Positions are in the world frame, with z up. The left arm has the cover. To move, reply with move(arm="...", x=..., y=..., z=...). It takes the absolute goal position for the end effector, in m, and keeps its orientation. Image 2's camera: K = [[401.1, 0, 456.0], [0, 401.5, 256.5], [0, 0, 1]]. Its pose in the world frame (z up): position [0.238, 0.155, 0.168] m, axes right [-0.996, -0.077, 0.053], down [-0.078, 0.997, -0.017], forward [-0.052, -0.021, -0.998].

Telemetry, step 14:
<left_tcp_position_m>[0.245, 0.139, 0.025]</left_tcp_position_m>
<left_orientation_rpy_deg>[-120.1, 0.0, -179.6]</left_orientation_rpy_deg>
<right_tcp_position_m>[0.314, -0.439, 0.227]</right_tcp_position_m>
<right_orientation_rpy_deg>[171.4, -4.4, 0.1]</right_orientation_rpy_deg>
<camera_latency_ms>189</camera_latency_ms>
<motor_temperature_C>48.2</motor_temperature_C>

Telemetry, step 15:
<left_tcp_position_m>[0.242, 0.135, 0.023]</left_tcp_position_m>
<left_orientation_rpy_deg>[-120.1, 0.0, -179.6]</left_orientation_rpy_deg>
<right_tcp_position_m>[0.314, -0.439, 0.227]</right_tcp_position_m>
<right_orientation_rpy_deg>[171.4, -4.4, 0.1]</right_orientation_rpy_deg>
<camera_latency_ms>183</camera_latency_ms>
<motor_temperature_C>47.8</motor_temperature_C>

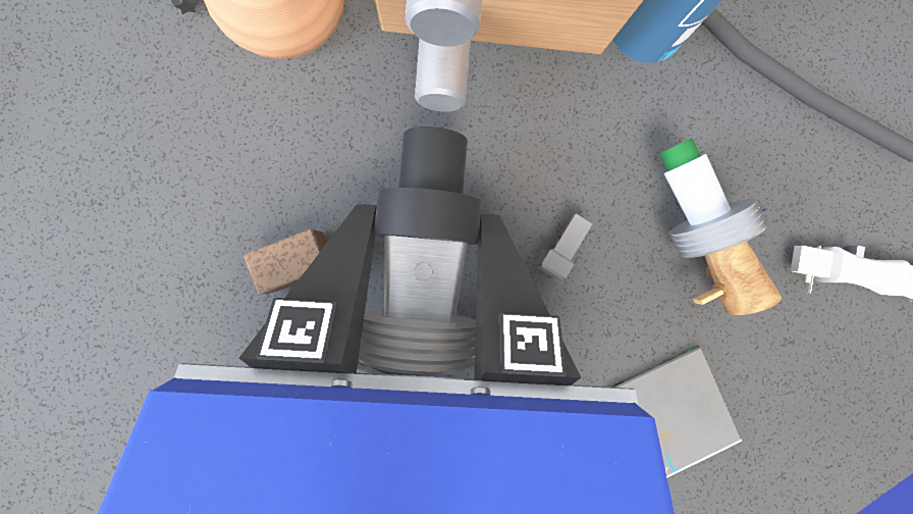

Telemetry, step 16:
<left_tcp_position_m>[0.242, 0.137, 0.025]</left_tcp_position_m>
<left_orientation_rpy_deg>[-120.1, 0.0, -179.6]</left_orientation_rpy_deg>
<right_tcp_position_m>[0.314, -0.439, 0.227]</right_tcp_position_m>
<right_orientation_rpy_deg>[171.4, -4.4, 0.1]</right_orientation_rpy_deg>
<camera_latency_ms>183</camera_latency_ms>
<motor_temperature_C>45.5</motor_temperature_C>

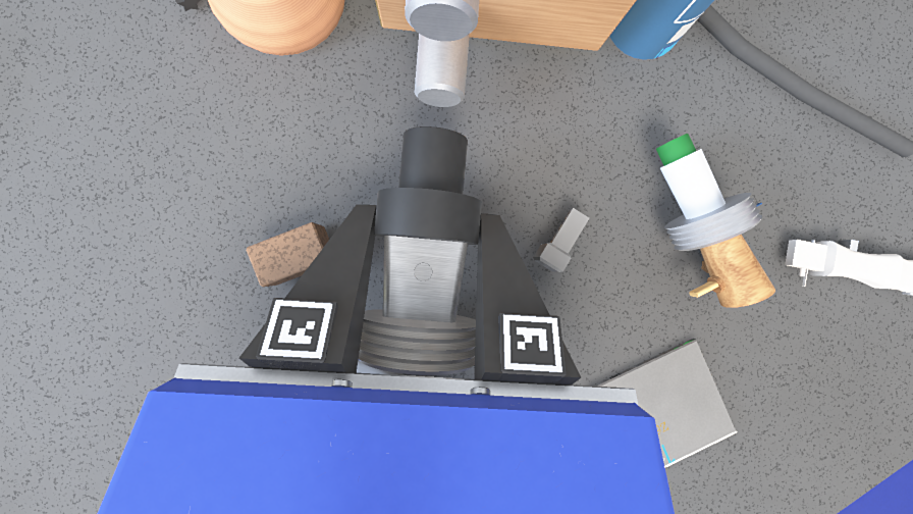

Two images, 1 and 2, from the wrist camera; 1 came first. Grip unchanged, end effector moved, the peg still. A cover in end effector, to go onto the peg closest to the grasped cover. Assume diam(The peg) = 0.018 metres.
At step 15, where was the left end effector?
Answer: [0.242, 0.135, 0.023]
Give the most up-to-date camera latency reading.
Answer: 183 ms
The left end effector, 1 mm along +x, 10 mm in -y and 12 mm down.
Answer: move(arm="left", x=0.243, y=0.127, z=0.013)
